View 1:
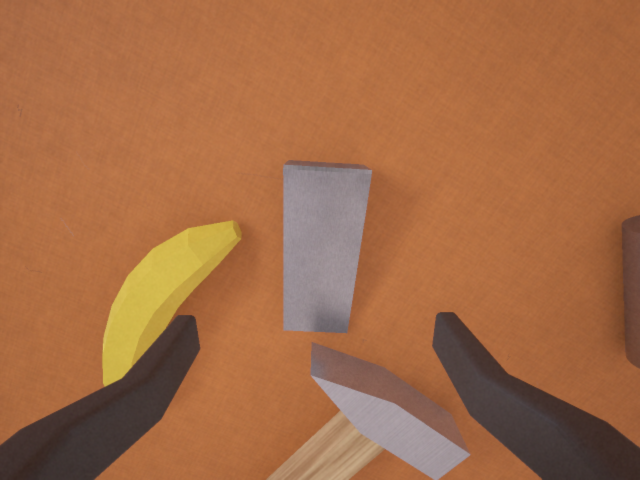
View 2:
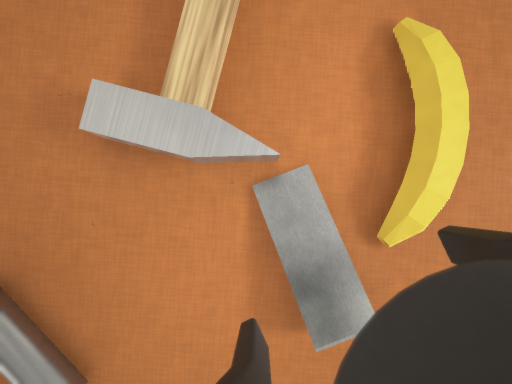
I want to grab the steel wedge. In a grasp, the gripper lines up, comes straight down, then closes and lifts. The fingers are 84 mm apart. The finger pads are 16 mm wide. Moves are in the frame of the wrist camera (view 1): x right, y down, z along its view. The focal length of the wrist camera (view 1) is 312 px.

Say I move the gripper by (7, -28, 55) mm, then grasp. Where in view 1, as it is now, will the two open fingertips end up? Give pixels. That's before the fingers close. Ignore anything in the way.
(251, 249) and (409, 247)

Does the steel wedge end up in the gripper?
No.

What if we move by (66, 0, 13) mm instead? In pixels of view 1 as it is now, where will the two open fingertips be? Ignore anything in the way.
(377, 324) and (588, 321)

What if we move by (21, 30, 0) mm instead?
(255, 417) and (491, 414)

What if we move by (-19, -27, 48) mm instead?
(198, 253) and (363, 251)

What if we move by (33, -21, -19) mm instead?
(283, 283) and (568, 280)

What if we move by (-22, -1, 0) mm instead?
(137, 329) and (373, 327)
